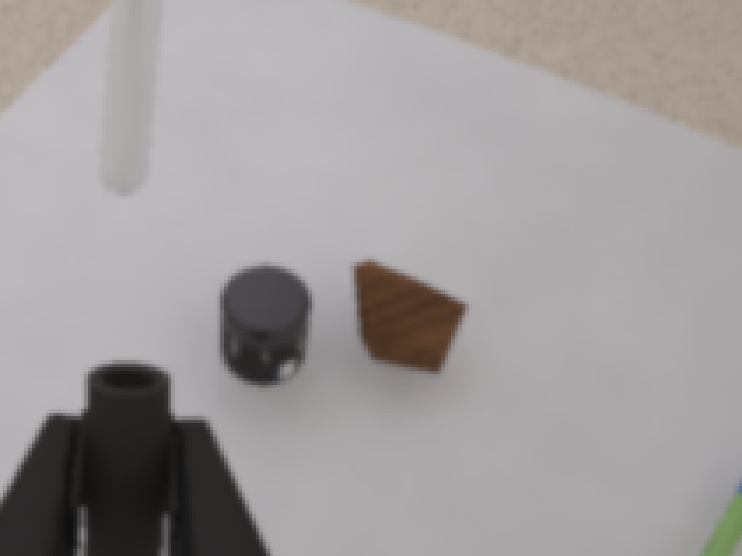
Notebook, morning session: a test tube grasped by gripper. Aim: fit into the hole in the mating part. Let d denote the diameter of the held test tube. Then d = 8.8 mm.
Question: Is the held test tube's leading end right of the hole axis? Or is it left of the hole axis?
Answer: left
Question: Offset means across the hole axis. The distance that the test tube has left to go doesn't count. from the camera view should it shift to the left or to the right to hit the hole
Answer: to the right
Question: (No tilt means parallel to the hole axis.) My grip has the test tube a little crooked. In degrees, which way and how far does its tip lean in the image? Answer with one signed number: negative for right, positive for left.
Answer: 3°
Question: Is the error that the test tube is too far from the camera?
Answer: Yes
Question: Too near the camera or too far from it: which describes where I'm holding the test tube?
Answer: Too far from it.
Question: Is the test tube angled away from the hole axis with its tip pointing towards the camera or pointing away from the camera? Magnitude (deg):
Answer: towards, 1°
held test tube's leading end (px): (122, 195)
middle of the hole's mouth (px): (128, 376)
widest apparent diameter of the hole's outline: 56 px
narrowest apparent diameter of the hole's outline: 21 px
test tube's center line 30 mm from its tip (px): (136, 18)
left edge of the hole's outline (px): (100, 375)
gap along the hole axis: 30.5 mm
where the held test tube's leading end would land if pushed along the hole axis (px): (117, 363)
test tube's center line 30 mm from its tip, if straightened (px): (127, 18)
